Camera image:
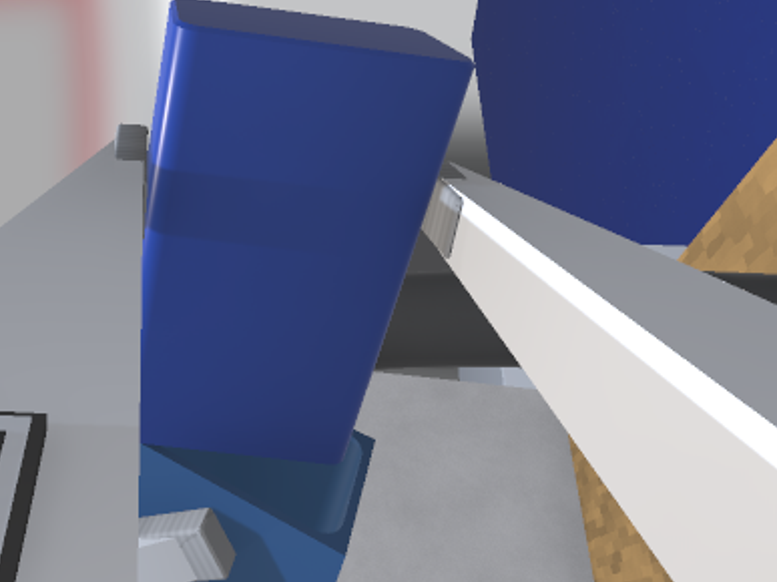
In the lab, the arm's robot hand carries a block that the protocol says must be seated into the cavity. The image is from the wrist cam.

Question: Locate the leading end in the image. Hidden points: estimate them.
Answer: [223, 406]

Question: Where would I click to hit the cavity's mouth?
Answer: [236, 428]

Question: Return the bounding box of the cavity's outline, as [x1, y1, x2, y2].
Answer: [103, 344, 365, 543]

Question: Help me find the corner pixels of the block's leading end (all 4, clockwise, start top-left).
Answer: [120, 355], [315, 378], [344, 466], [114, 440]

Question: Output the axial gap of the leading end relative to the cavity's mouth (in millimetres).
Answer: 0

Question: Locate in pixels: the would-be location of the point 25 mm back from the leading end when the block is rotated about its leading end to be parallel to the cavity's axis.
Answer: [244, 315]

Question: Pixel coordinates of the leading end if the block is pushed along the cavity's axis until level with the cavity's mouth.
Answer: [223, 407]

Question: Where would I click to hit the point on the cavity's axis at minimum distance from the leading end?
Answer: [236, 427]

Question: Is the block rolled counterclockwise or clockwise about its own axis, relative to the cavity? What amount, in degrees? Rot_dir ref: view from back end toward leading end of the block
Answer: 27.8° counterclockwise

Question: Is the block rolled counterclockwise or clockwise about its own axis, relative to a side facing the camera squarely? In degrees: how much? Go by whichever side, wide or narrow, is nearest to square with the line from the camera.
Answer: 15.5° counterclockwise

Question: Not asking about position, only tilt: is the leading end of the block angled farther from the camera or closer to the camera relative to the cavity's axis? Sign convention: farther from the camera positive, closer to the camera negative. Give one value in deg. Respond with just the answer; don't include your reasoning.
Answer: 0.0

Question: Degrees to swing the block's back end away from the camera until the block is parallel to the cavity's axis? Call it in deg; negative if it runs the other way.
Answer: 0.0

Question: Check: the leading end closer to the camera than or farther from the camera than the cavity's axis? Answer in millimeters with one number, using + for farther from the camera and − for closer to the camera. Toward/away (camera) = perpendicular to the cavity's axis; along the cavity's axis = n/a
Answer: 5

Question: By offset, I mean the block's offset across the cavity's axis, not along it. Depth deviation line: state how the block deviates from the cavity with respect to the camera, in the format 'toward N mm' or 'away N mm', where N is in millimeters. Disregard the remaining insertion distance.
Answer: away 5 mm

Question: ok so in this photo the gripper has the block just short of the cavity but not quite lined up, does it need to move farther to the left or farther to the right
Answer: farther to the right

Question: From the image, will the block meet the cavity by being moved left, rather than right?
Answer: No

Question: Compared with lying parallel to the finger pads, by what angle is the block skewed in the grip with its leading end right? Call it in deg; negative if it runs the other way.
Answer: -4.3
